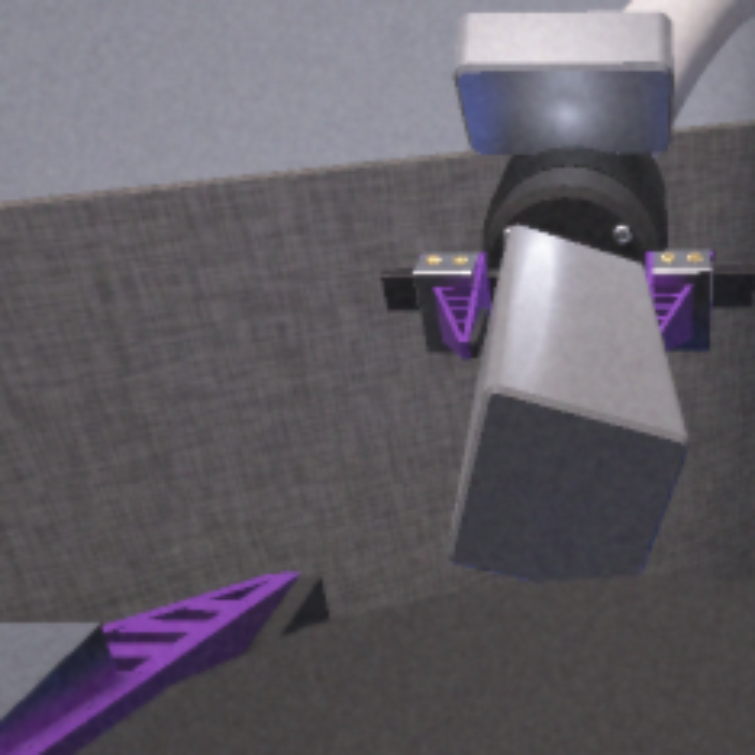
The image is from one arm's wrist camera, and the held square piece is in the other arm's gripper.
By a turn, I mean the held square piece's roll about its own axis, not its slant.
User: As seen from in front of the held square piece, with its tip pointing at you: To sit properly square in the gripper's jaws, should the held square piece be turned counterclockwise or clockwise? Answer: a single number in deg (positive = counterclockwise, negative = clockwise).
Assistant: 19
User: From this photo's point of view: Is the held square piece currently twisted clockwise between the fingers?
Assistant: yes
